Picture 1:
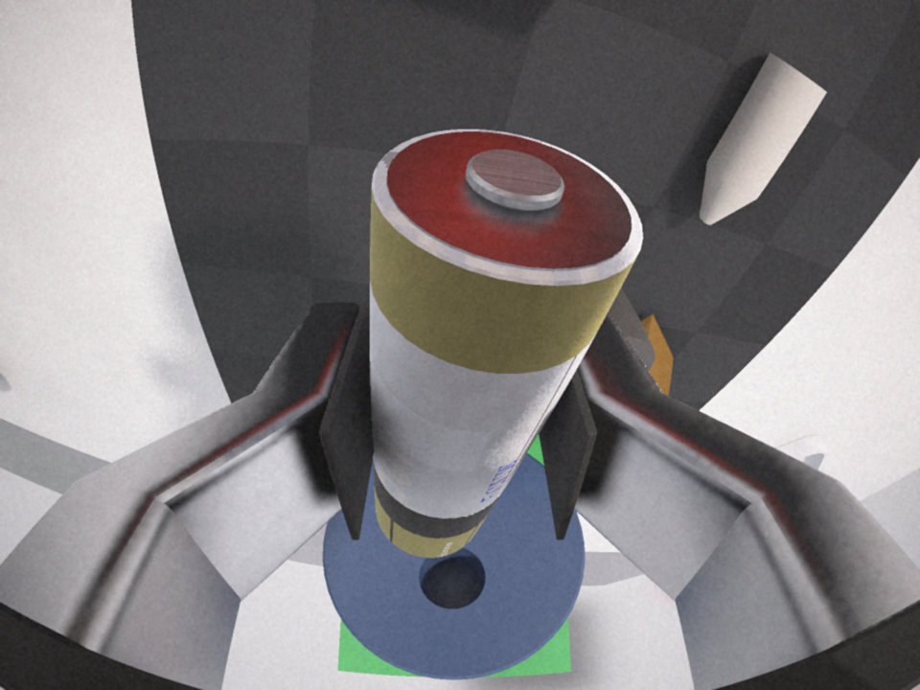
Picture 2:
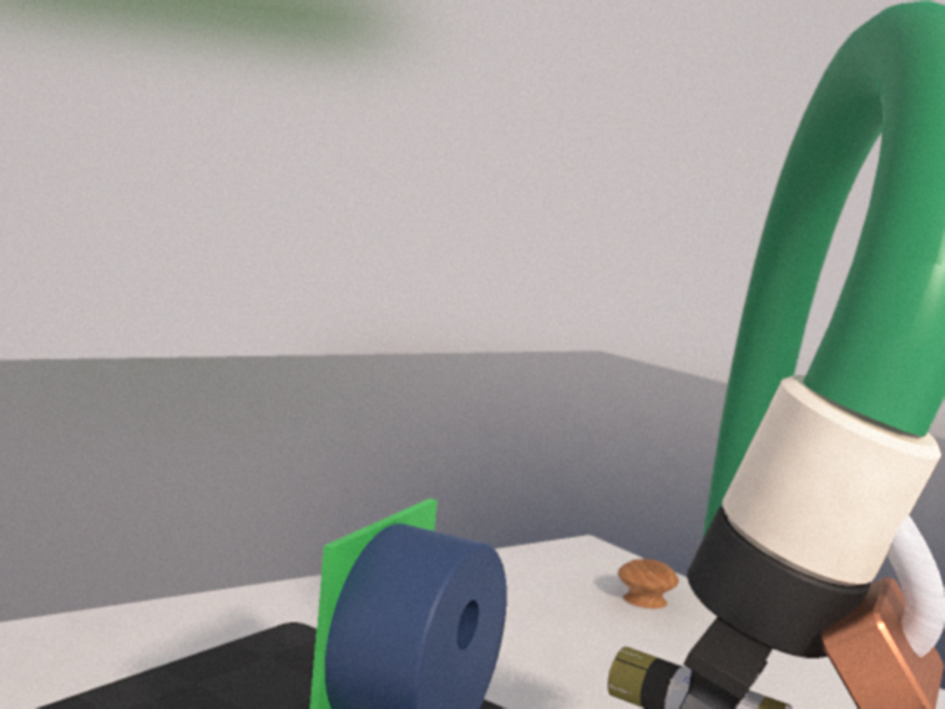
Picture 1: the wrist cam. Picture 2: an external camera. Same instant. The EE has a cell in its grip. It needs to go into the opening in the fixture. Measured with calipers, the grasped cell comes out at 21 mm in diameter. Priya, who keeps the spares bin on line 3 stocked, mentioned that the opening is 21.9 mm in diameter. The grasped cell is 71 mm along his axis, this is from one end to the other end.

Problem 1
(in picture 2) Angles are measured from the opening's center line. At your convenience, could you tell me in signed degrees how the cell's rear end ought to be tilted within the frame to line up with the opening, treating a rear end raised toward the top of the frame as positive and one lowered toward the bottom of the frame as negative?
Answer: +4°
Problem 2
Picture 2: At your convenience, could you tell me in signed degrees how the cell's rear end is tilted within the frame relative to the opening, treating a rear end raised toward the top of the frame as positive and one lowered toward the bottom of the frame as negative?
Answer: -4°
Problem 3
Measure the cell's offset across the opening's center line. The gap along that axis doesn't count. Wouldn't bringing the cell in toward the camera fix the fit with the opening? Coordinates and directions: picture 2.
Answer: Yes
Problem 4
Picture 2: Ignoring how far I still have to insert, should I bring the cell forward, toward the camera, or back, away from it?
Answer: I should bring it forward.
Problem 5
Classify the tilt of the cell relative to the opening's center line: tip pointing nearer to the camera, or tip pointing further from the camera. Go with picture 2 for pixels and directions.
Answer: further
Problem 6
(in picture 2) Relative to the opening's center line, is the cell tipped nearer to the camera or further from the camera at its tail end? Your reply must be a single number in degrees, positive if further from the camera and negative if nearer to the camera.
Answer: -7
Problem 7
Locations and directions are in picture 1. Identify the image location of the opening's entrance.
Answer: [452, 577]
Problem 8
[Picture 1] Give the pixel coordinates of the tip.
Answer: [428, 507]
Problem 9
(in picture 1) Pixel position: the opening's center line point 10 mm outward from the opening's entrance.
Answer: [451, 572]
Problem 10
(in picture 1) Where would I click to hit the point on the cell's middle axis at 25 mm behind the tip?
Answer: [443, 453]
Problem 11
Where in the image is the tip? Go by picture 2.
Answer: [618, 670]
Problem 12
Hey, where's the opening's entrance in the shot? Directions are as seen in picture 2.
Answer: [468, 624]
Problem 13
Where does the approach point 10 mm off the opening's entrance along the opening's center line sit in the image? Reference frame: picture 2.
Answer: [489, 630]
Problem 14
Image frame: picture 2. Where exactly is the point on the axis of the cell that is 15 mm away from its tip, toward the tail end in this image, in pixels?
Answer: [651, 683]
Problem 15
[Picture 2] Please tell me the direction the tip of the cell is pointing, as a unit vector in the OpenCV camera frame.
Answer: [-0.83, -0.19, 0.53]
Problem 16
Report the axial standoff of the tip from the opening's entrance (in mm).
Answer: 67 mm
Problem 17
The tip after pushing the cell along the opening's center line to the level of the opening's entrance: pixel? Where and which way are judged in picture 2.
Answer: [471, 629]
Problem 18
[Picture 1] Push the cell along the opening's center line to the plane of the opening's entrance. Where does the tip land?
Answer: [440, 567]
